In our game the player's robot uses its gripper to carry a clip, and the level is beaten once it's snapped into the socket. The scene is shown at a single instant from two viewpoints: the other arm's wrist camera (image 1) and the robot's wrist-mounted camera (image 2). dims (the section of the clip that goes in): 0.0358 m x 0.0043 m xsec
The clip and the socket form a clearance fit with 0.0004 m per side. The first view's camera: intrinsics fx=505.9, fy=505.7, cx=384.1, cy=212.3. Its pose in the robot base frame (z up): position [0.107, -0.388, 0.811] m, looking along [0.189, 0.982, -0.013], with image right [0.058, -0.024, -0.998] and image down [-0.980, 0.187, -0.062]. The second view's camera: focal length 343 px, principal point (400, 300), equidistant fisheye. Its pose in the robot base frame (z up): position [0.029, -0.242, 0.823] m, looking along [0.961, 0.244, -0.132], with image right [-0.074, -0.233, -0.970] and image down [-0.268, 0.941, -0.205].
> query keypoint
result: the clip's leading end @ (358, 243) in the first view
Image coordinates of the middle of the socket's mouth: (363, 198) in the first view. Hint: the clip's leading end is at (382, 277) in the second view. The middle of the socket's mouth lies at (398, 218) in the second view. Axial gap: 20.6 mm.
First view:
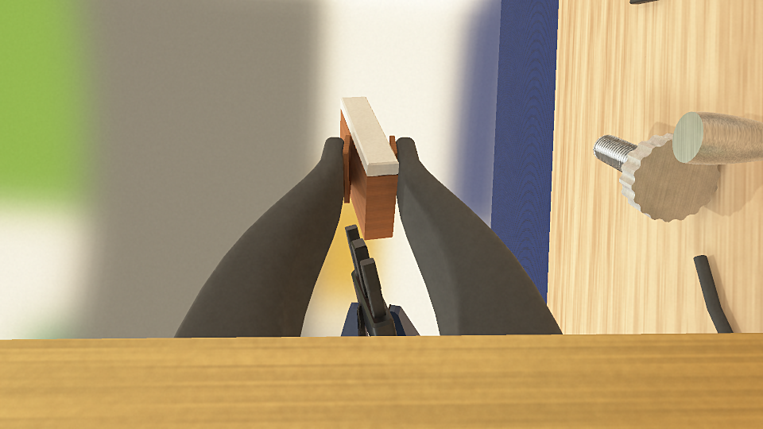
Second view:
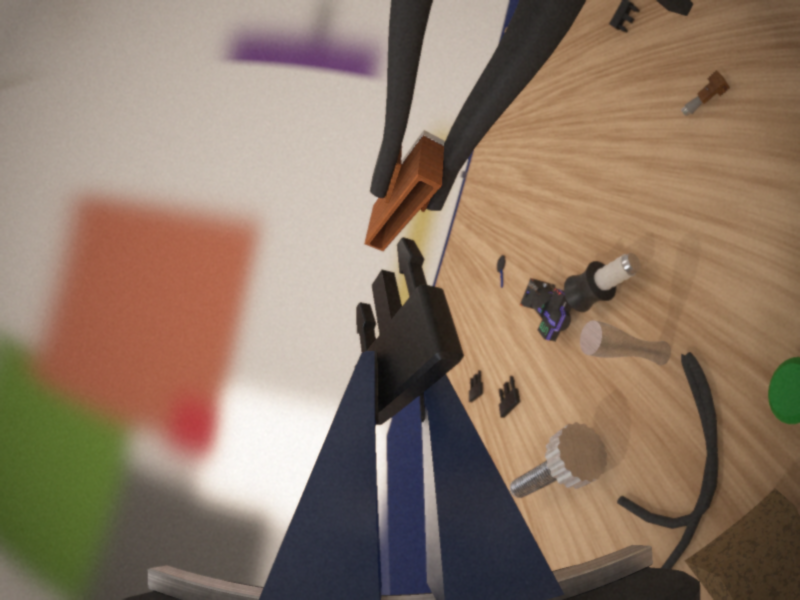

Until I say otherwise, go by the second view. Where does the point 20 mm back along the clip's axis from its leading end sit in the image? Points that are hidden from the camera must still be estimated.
(393, 333)
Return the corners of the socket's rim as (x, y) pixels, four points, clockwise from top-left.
(419, 179), (434, 187), (381, 249), (368, 244)
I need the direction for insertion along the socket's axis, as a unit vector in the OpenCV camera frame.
[0.12, -0.87, 0.47]
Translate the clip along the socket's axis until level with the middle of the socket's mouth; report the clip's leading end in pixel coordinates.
(391, 225)
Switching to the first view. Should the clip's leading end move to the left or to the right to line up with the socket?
right
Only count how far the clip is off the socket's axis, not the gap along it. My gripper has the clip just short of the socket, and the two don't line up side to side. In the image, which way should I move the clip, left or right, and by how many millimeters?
Right, 1 mm
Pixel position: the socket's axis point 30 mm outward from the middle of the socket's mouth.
(360, 272)
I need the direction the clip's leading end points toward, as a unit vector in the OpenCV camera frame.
[-0.18, -0.91, -0.38]
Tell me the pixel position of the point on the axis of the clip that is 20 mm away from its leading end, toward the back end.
(370, 294)
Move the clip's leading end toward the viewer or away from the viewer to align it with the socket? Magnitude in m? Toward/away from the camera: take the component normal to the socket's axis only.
0.004 m toward
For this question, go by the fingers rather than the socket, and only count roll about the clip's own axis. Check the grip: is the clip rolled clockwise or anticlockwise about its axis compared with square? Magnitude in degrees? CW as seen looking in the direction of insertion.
26.3° clockwise
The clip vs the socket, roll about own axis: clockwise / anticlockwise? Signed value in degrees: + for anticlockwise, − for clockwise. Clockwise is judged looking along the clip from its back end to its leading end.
-1.2
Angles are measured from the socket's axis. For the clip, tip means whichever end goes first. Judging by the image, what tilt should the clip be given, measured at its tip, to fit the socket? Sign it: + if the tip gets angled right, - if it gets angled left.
13.6°
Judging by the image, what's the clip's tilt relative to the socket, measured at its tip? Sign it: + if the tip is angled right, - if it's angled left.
-13.6°
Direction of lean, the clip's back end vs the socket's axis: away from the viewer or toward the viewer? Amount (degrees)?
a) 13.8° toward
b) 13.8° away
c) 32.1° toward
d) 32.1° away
a
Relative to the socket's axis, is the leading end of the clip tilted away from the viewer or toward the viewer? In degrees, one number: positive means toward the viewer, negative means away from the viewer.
-13.8
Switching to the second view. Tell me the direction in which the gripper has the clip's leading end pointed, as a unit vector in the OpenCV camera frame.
[-0.17, -0.77, 0.61]
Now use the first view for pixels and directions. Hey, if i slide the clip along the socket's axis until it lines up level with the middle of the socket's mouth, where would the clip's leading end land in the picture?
(360, 191)
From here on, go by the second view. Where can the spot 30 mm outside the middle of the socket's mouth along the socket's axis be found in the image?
(384, 300)
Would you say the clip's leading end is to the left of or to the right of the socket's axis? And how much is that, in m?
0.002 m left
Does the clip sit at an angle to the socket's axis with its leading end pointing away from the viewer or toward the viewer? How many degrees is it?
11.9° away
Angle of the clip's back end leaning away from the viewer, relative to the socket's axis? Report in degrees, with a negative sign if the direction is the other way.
-11.9
